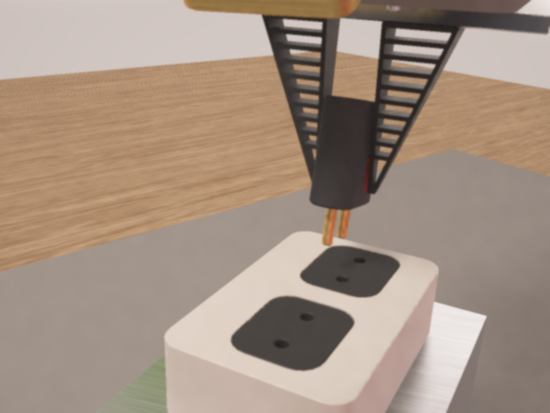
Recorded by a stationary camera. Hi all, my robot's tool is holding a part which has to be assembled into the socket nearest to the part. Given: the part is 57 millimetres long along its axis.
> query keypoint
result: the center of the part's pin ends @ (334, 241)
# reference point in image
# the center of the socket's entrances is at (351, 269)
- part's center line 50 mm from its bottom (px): (353, 117)
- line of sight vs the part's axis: 78°
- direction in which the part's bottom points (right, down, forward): [-0.14, 0.98, 0.17]
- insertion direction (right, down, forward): [-0.03, 0.93, 0.37]
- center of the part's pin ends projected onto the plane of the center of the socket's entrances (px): (332, 264)
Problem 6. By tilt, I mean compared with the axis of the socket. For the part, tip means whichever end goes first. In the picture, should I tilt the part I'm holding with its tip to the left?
No
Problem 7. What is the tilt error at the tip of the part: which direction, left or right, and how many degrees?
Left, 4°
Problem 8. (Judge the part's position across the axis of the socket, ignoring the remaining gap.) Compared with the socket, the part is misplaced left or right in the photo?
Left
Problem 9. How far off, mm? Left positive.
7.8 mm
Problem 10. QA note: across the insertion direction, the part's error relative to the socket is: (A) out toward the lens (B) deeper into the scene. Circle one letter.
B
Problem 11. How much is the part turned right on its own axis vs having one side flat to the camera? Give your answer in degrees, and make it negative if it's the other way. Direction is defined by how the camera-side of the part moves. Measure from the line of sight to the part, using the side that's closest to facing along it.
-16
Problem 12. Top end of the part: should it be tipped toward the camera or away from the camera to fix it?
toward
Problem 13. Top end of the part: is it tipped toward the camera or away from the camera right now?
away
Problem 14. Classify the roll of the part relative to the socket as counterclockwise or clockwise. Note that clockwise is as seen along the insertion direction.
counterclockwise
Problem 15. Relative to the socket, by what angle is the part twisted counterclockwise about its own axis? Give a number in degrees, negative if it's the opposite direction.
4
